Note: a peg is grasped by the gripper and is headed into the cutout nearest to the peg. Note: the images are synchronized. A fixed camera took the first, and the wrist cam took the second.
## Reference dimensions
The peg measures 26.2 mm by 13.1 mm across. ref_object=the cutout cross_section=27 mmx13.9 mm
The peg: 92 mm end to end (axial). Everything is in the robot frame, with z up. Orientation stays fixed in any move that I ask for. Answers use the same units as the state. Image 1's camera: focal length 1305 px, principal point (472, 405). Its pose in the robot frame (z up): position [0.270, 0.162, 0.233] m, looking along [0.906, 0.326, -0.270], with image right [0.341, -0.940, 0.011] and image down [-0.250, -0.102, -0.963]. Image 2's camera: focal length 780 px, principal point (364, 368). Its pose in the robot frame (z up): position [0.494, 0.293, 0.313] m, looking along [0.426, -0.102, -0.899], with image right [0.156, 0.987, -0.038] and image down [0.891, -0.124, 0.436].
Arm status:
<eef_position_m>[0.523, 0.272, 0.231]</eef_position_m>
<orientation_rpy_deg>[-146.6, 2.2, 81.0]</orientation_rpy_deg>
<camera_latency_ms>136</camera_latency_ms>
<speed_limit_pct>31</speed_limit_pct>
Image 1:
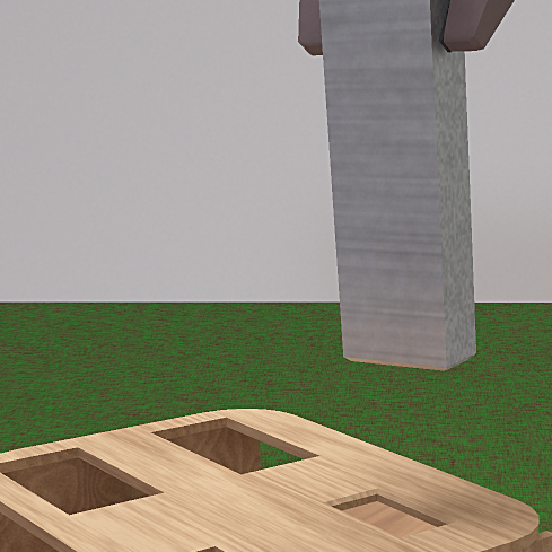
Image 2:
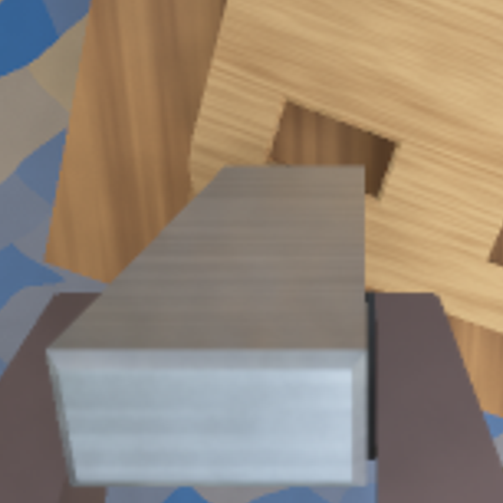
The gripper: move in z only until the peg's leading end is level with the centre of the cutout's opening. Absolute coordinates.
[0.523, 0.272, 0.196]
